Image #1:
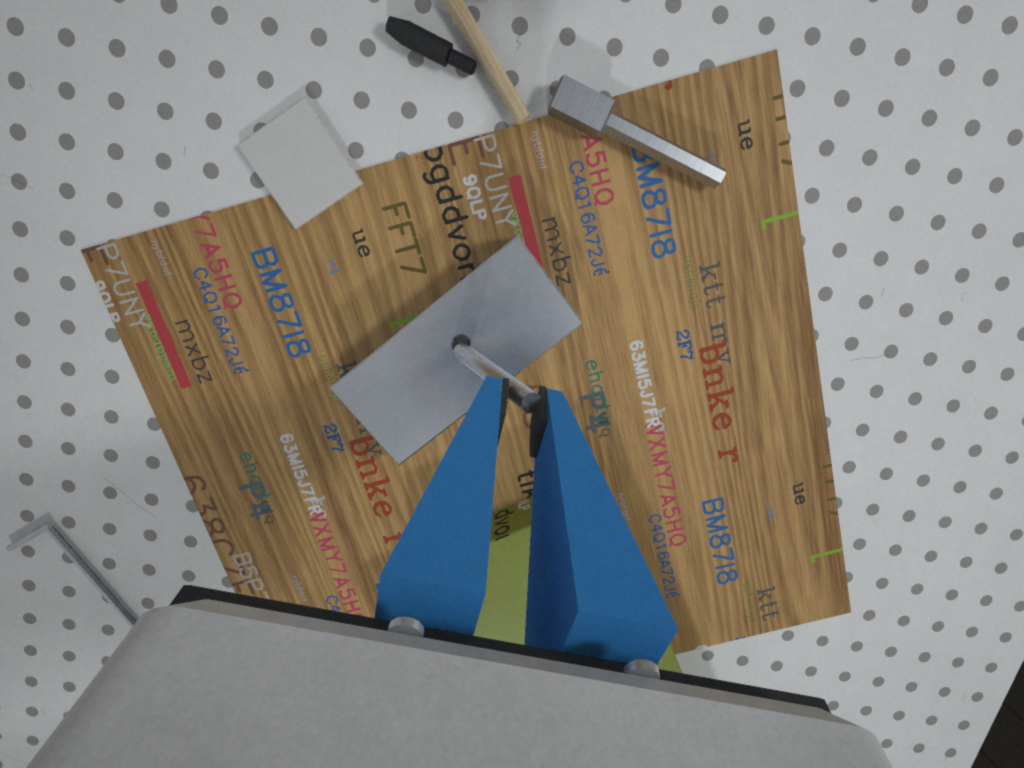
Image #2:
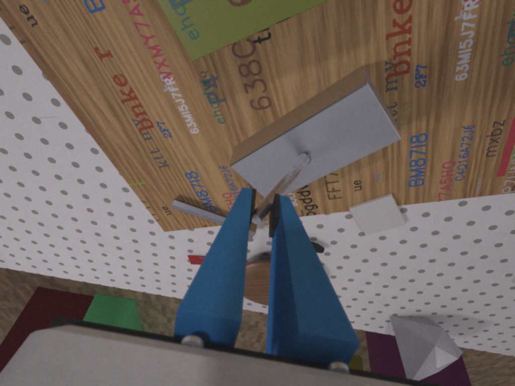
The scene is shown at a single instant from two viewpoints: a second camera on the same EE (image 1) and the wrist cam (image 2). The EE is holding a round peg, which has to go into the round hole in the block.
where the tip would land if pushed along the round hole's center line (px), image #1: (461, 350)
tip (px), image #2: (304, 158)
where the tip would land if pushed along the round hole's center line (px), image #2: (304, 156)
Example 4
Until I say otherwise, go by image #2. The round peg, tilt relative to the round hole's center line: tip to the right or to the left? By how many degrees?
right, 23 degrees
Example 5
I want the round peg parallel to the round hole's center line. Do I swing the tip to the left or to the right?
left
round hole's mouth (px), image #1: (461, 344)
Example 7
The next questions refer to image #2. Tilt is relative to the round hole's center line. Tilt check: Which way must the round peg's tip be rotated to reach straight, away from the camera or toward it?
The tip must be rotated 8° toward the camera.
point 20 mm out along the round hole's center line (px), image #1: (456, 352)
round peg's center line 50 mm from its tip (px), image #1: (514, 390)
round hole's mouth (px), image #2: (304, 159)
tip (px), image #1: (461, 351)
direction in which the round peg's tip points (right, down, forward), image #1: [-0.41, -0.30, 0.86]
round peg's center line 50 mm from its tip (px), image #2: (266, 204)
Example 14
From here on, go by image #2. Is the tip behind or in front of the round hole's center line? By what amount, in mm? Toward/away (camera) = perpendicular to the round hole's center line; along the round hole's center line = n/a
in front, 2.6 mm
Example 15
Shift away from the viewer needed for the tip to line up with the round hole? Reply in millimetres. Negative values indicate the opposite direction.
2.6
